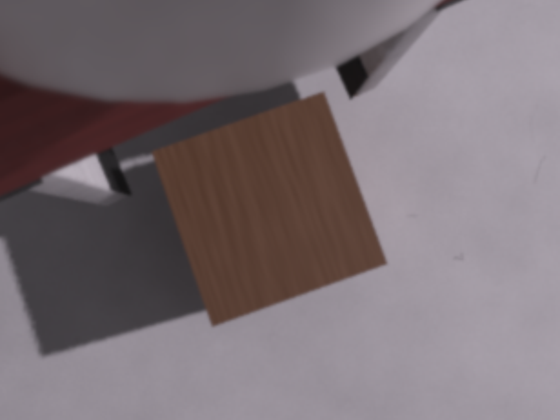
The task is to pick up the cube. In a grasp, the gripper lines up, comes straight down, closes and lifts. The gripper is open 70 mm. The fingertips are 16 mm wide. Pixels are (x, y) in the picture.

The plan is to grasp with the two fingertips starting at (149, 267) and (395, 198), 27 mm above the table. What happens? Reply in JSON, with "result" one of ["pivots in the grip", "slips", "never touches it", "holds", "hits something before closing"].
{"result": "holds"}
